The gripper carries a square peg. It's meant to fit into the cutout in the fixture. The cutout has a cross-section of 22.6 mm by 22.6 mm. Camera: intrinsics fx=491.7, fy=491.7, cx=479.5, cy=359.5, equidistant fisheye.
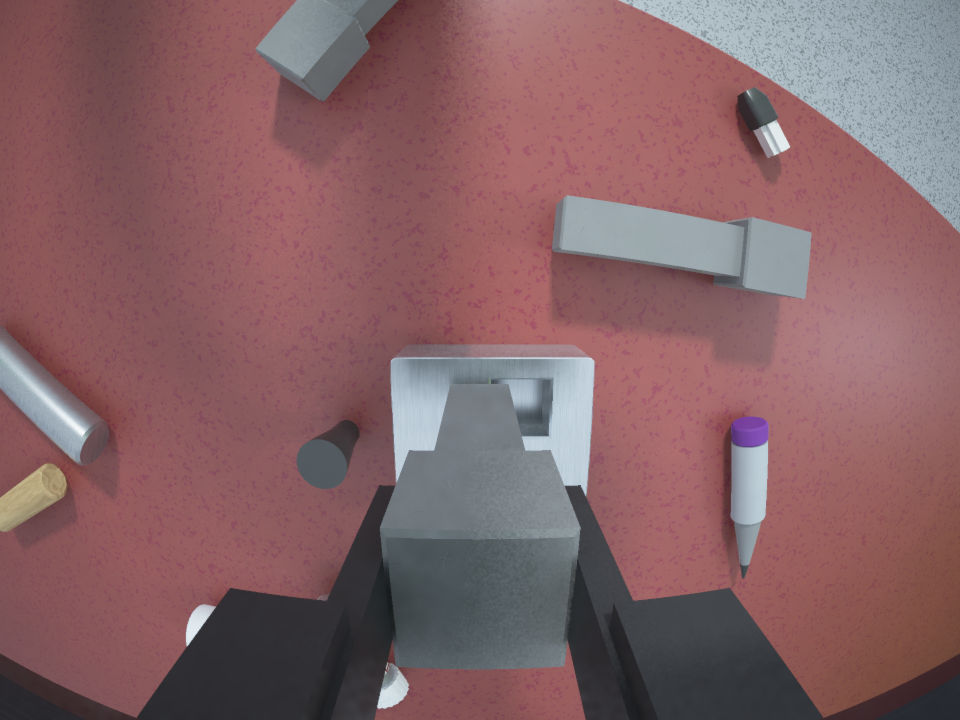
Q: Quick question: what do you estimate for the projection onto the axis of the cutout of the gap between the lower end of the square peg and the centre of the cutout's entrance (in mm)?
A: 3
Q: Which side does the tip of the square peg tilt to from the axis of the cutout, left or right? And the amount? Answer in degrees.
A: 0.0 deg
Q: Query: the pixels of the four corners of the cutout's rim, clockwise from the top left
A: [490, 380], [551, 380], [549, 437], [490, 437]
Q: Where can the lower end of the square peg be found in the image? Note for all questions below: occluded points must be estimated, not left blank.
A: [479, 411]
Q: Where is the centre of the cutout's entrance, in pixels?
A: [520, 409]
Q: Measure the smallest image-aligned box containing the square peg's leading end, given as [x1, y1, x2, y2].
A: [453, 385, 505, 435]
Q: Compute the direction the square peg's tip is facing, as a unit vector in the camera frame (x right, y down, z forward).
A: [0.00, -0.18, 0.98]
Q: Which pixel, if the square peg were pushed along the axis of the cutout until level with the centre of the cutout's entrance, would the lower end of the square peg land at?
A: [479, 408]
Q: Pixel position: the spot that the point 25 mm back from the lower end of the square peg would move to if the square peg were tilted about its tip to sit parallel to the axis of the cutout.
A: [479, 432]
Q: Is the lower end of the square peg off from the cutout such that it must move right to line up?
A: Yes
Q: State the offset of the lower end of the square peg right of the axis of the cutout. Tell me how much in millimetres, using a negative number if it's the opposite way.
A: -15
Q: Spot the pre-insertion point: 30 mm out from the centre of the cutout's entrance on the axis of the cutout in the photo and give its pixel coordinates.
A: [528, 434]
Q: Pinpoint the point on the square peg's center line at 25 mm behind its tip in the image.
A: [479, 432]
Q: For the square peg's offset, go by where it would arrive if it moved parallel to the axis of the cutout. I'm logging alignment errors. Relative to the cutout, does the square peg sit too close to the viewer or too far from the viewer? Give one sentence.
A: It sits too close to the viewer.
